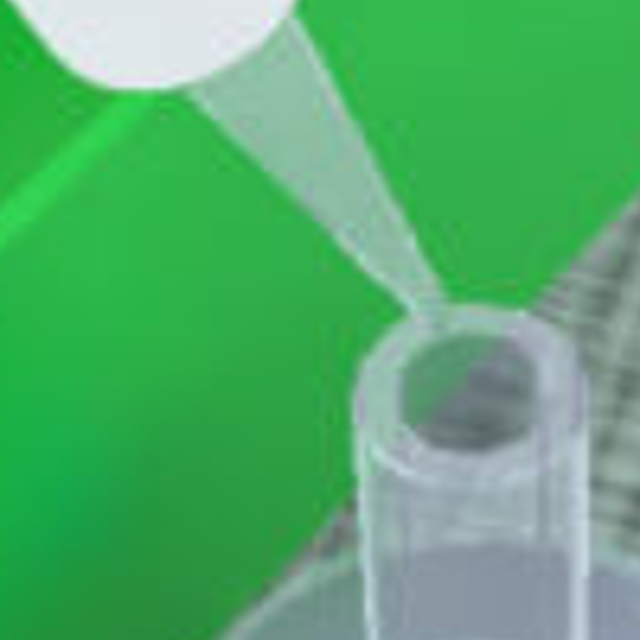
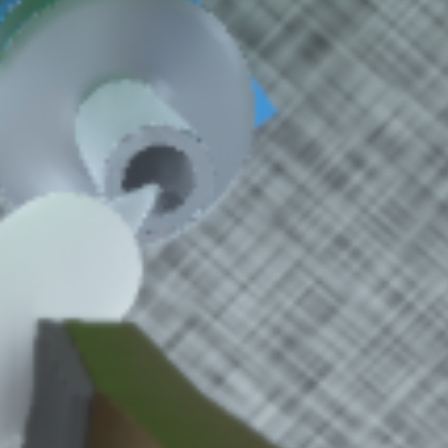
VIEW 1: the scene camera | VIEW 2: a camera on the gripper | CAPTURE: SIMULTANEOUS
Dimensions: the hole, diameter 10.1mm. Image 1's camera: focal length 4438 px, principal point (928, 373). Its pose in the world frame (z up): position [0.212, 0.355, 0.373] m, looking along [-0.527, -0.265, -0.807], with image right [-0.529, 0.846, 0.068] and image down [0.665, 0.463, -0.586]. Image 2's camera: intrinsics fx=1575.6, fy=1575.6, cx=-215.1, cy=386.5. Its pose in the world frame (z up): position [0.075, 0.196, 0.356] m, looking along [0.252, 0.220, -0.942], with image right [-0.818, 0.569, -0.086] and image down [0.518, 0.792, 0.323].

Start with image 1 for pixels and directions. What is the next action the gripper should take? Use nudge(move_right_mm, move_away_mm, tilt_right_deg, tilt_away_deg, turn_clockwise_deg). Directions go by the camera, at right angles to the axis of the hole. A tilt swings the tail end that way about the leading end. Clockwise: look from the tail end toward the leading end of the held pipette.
nudge(1.9, 0.2, 19, 7, 0)
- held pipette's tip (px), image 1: (439, 319)
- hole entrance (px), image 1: (470, 392)
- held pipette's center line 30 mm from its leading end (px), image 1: (267, 88)
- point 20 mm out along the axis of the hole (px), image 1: (466, 209)
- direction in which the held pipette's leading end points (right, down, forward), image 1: [0.25, 0.45, 0.86]
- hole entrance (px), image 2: (158, 180)
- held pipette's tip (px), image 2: (153, 189)
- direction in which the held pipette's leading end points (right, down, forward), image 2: [0.42, -0.30, 0.86]
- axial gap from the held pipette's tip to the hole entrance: 8.7 mm
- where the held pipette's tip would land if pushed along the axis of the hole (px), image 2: (145, 177)
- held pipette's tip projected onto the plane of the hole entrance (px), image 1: (442, 396)
